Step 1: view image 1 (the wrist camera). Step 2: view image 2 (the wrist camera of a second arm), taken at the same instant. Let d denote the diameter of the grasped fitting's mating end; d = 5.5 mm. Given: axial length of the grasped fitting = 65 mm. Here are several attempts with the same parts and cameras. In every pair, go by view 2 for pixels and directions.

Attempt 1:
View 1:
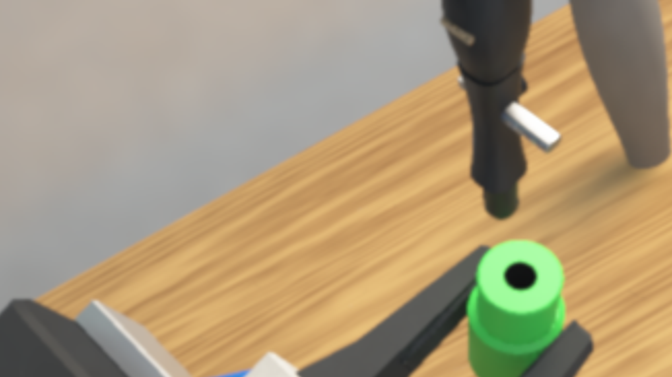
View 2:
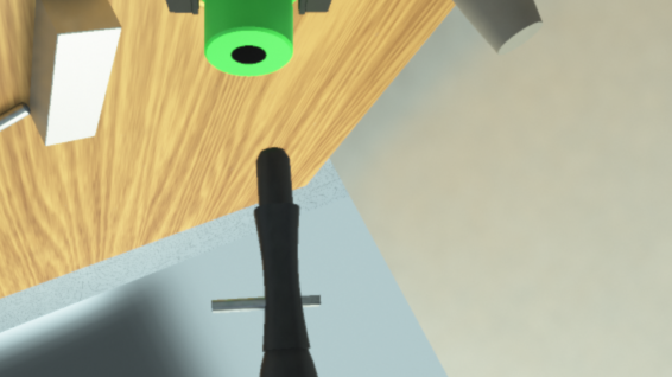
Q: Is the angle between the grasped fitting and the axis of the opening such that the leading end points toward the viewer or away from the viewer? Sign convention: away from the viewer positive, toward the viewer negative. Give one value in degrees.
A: 3
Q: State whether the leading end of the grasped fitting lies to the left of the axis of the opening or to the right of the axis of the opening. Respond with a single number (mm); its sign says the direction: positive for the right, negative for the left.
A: 4
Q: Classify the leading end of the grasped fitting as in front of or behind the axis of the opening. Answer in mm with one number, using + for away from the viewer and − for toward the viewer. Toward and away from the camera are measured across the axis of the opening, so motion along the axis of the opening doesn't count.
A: -2
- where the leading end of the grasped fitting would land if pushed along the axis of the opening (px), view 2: (271, 49)

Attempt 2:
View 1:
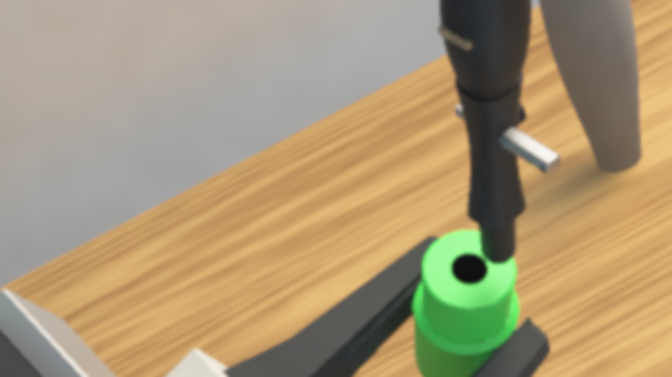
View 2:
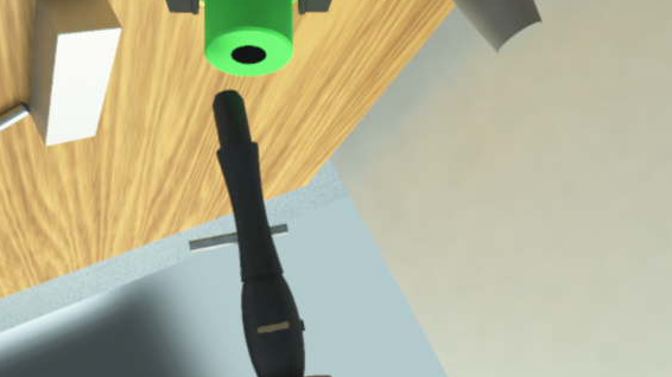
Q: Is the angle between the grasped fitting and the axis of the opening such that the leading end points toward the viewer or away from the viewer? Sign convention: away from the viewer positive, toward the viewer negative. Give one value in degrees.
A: -2
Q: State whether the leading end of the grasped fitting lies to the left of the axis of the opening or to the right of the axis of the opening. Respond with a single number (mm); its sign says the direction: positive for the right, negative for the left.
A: -4
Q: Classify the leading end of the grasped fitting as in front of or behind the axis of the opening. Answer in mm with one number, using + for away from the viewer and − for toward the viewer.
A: 2
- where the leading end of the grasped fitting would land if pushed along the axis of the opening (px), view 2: (226, 62)

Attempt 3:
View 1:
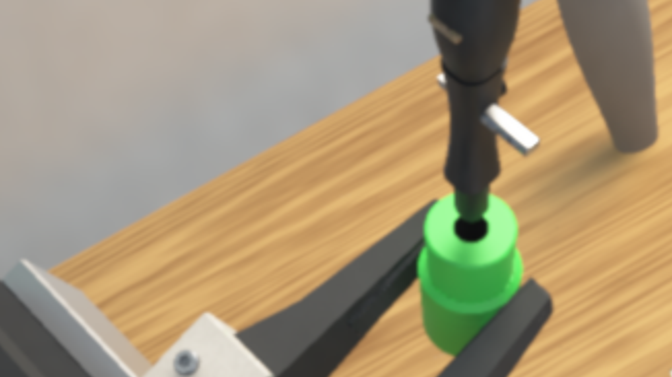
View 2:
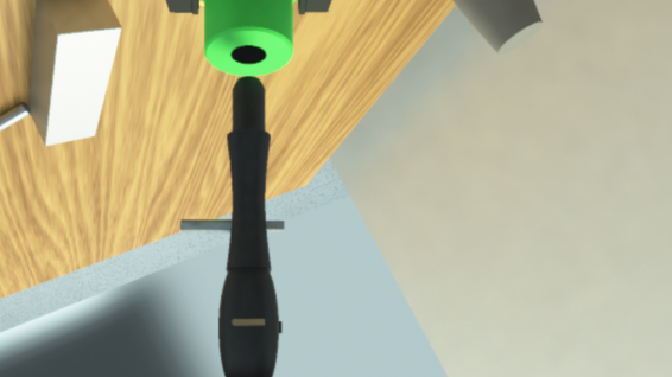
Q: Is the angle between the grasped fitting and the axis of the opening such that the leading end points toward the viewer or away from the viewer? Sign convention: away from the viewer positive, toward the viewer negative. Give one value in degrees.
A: 0
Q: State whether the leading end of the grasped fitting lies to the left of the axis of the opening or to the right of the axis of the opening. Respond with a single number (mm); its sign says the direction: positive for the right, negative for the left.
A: 0
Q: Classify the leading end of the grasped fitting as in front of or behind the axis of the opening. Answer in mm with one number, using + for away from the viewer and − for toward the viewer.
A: 0
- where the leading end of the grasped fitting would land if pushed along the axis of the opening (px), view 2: (248, 55)
